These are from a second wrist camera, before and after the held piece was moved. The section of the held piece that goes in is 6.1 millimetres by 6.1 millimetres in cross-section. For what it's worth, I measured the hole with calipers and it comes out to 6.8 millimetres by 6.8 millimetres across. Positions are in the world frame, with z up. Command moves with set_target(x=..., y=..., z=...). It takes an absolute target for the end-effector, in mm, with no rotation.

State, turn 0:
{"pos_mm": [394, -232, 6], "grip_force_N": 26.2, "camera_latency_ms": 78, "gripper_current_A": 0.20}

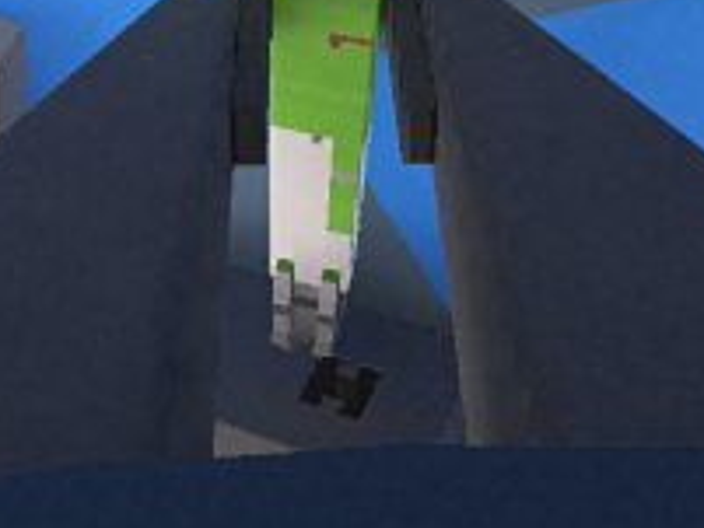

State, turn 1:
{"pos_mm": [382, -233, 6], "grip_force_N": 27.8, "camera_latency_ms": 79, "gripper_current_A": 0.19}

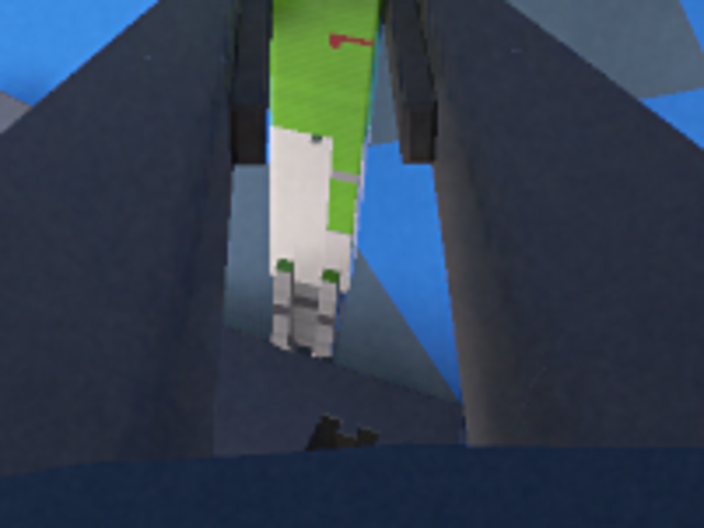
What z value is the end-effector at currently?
6 mm
